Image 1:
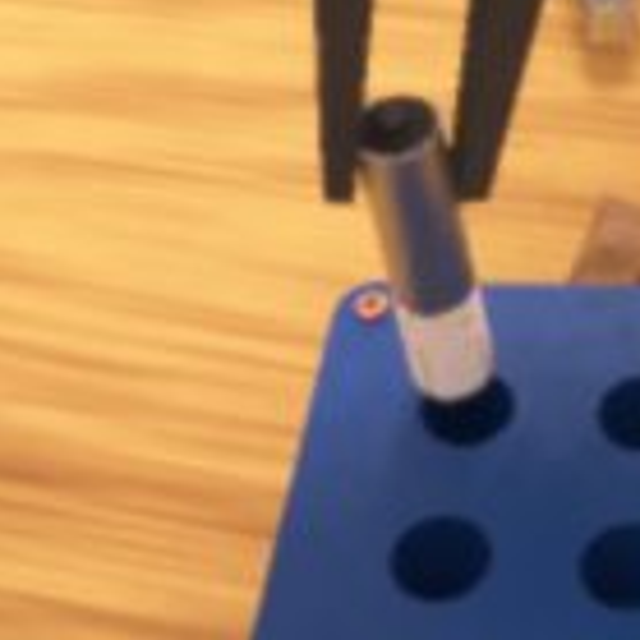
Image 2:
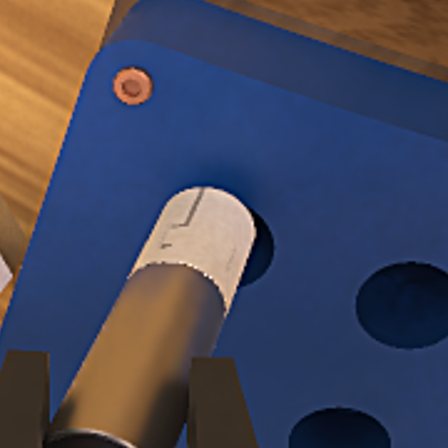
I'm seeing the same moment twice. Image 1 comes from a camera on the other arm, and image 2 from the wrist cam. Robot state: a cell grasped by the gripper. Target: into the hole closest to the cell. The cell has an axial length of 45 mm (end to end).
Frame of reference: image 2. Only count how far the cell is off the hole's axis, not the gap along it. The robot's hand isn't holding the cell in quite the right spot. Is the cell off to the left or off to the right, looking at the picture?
It's off to the left.
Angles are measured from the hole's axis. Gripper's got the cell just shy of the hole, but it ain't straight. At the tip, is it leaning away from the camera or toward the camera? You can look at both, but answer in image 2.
Toward
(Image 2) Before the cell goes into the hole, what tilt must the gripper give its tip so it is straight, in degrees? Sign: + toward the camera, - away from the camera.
-2°
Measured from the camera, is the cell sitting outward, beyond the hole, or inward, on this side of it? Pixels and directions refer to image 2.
Inward
